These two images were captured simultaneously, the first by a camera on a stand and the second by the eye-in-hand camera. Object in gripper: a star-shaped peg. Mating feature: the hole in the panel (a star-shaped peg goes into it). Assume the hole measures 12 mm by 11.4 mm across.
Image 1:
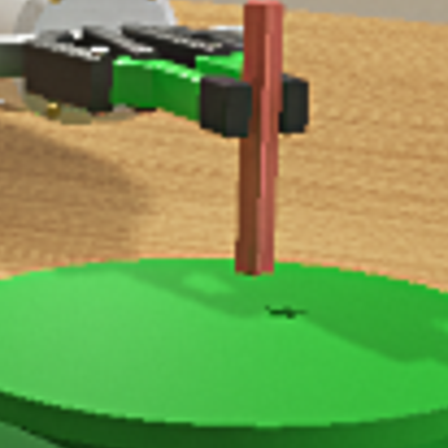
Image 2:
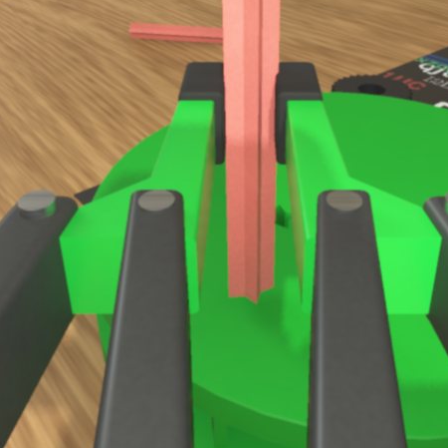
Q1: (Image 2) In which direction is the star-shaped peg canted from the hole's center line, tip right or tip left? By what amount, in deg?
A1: 0°
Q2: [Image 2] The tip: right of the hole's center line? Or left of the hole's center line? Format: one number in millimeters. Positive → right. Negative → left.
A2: -7
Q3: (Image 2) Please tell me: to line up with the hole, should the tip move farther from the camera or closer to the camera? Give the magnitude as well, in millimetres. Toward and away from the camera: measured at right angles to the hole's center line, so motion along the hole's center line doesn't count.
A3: farther, 33 mm
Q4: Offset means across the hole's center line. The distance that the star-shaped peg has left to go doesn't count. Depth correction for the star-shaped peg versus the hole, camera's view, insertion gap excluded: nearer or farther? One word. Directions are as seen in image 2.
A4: farther
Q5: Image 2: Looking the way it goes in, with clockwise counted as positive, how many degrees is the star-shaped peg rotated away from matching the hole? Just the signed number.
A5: +9
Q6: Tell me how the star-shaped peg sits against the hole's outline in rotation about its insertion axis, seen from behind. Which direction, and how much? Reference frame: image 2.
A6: Clockwise, 9 degrees
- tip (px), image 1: [252, 272]
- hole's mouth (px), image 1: [284, 312]
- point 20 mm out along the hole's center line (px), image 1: [287, 242]
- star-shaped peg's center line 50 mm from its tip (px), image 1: [259, 101]
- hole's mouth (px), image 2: [277, 216]
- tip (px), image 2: [249, 288]
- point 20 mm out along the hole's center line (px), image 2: [278, 157]
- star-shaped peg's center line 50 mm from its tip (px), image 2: [248, 100]
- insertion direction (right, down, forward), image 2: [0.00, 0.90, 0.43]
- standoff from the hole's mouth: 3 mm
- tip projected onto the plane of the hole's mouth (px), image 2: [249, 297]
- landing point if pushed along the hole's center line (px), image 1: [252, 281]
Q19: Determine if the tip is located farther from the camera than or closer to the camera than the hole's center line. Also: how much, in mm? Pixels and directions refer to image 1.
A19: farther, 32 mm
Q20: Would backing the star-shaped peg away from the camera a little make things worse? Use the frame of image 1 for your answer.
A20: Yes
